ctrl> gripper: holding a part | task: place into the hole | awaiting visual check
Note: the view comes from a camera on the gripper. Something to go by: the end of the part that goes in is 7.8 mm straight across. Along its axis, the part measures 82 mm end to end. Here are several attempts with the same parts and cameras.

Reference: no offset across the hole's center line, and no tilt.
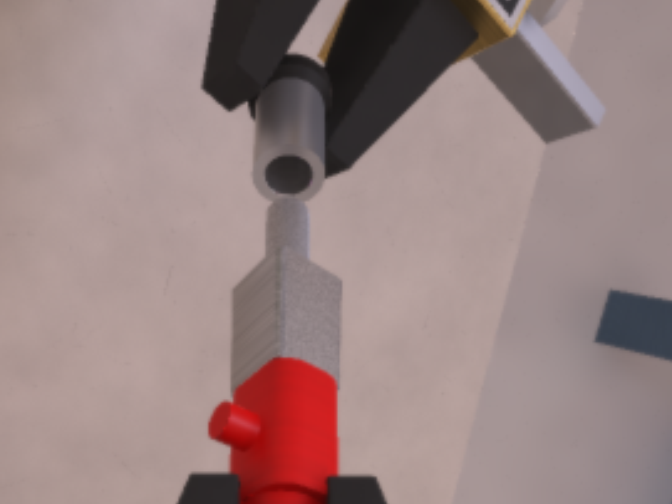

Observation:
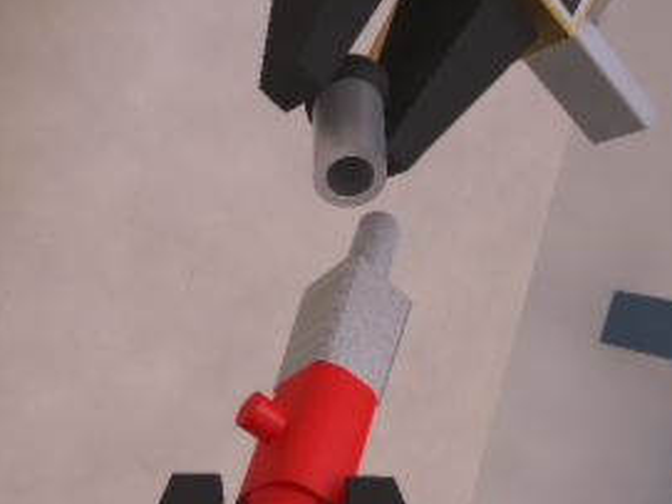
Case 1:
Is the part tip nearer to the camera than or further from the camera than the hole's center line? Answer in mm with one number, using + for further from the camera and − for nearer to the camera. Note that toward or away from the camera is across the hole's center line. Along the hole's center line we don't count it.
3.0

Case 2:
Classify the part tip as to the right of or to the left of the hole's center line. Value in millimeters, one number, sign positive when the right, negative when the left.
5.0
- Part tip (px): (379, 228)
